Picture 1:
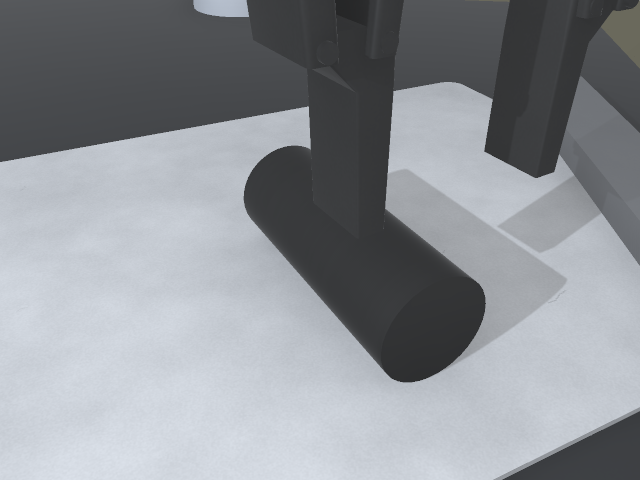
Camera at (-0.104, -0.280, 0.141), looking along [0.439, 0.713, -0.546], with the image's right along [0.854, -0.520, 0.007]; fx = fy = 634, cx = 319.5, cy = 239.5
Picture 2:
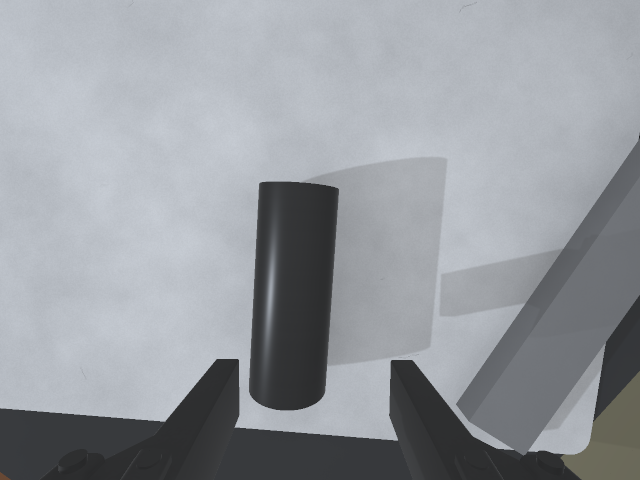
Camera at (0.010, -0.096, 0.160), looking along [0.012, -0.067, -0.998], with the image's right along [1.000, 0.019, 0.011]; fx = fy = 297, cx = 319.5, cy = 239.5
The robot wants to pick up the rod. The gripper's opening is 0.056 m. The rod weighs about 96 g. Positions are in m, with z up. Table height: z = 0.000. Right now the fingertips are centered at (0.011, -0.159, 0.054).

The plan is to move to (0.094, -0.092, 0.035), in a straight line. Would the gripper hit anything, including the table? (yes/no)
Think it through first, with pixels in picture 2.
Path of the gripper's tip: (314, 388) to (513, 213)
Height above the table: 0.054 m to 0.035 m
Nothing is in the way.
Answer: no

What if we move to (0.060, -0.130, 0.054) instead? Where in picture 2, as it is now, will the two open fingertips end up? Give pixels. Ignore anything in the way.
(374, 313) and (525, 314)
